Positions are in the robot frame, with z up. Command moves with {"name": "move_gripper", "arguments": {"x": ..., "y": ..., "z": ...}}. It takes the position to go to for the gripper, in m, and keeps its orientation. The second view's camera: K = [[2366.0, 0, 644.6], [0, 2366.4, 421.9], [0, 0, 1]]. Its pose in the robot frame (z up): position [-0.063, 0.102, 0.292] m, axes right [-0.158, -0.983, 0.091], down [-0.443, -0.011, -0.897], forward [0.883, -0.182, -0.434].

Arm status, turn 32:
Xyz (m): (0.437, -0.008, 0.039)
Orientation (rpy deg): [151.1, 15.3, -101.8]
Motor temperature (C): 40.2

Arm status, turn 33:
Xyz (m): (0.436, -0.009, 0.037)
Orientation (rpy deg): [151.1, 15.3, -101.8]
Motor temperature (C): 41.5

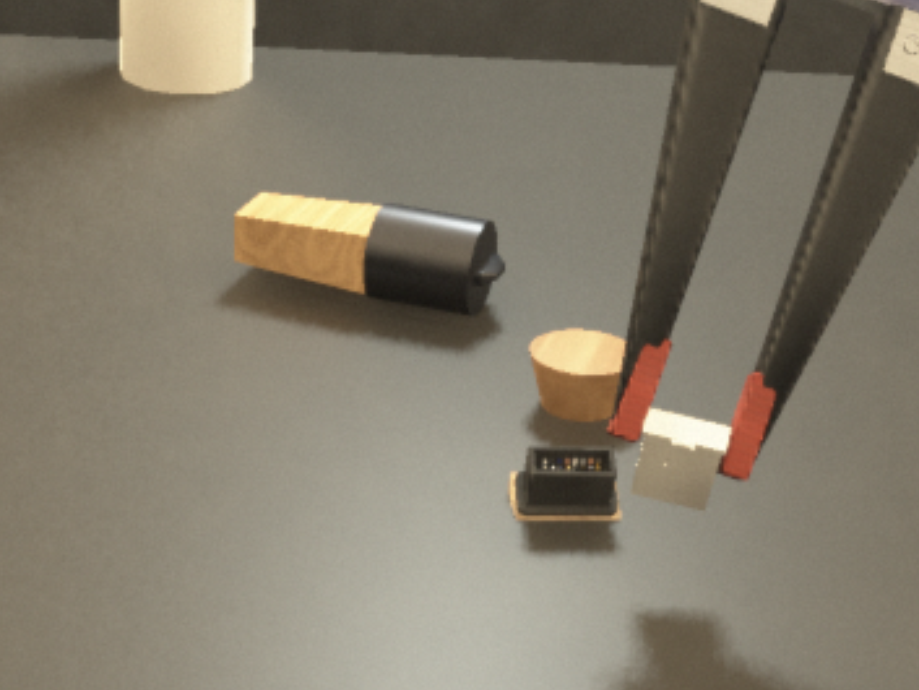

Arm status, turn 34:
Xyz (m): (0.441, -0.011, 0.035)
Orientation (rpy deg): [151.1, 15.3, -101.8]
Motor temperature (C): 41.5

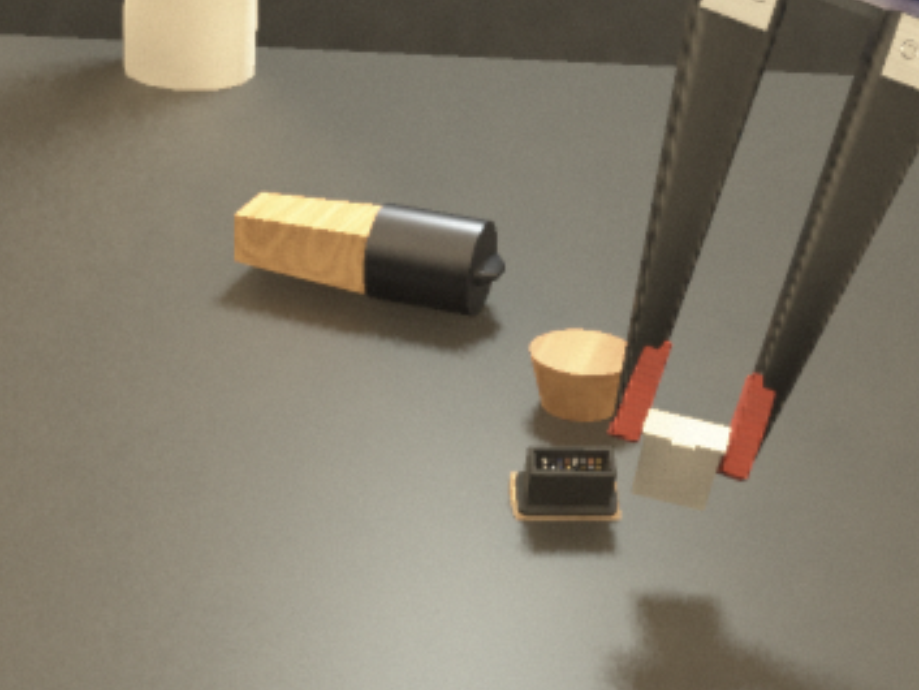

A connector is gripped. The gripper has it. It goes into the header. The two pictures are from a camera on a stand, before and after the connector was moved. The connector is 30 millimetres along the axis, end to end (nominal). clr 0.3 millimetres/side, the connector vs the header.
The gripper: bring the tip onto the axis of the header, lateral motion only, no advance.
{"name": "move_gripper", "arguments": {"x": 0.458, "y": 0.011, "z": 0.042}}

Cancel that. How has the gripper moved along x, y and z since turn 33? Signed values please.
(0.005, -0.002, -0.002)
